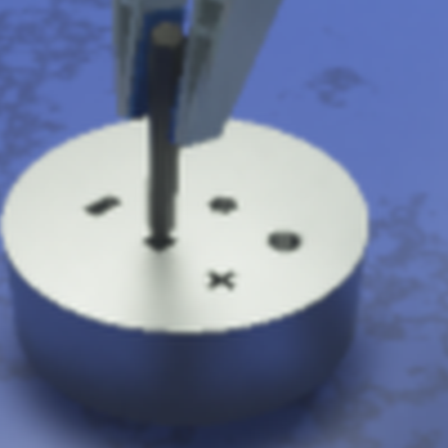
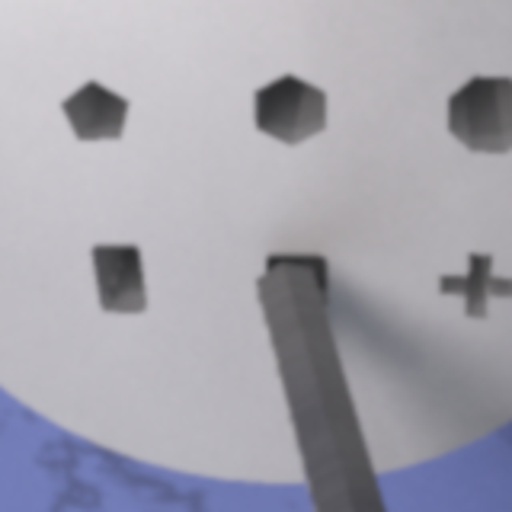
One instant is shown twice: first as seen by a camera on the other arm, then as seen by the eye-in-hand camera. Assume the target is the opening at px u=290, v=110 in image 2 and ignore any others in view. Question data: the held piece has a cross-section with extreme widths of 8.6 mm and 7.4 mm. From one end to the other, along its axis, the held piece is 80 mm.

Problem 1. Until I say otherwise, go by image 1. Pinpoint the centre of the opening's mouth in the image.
(223, 205)
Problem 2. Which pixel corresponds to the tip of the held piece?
(161, 227)
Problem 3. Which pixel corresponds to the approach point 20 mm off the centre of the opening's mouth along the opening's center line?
(224, 146)
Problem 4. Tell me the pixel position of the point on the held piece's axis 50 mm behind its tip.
(165, 115)
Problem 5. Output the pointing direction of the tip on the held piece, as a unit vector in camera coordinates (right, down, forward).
[-0.06, 0.38, 0.92]
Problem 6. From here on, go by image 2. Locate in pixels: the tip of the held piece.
(284, 283)
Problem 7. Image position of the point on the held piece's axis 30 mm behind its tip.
(337, 469)
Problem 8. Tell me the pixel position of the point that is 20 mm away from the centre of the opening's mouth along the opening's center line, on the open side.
(273, 189)
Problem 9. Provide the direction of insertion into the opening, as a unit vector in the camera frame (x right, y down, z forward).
[0.09, -0.70, 0.71]
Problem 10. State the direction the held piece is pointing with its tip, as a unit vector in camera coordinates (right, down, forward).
[-0.20, -0.82, 0.53]
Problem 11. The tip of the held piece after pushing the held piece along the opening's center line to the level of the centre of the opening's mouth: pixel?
(286, 269)
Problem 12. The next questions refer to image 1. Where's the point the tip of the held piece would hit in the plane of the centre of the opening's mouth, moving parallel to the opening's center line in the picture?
(161, 236)
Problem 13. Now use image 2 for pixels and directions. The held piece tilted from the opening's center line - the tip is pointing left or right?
left
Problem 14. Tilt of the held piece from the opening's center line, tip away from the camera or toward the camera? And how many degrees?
toward, 9.6°
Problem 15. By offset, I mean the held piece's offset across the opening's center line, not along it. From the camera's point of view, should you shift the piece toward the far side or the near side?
The near side
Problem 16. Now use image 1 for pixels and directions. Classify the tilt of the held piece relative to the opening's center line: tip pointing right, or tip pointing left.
left
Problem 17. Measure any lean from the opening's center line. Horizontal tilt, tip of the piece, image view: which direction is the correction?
Right
